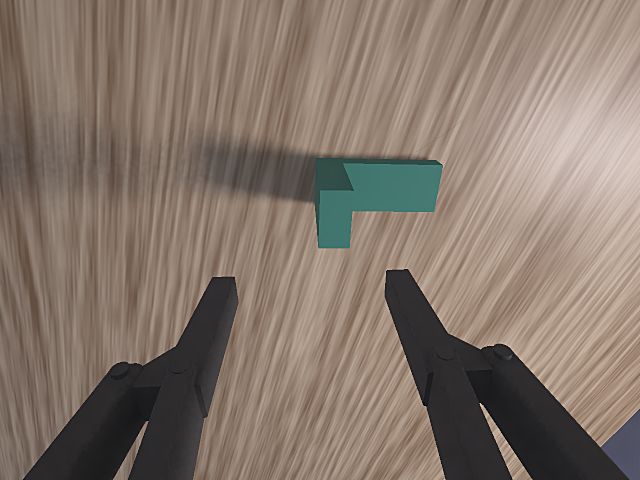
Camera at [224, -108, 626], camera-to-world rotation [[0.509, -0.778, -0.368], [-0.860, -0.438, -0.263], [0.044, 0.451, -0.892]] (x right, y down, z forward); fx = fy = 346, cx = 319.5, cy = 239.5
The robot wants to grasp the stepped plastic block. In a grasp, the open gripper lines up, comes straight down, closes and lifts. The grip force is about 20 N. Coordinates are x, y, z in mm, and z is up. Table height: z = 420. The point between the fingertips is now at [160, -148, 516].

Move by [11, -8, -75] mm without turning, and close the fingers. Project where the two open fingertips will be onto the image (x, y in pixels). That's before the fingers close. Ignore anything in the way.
[280, 204] and [379, 200]

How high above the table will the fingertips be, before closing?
20 mm

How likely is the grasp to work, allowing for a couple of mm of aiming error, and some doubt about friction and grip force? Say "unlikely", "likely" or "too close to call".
likely

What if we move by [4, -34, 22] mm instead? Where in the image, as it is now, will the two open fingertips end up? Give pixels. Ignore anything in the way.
[321, 357] and [482, 349]

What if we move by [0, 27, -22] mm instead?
[186, 234] and [323, 229]

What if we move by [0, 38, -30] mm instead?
[167, 214] and [300, 209]

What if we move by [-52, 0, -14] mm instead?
[195, 352] and [316, 346]
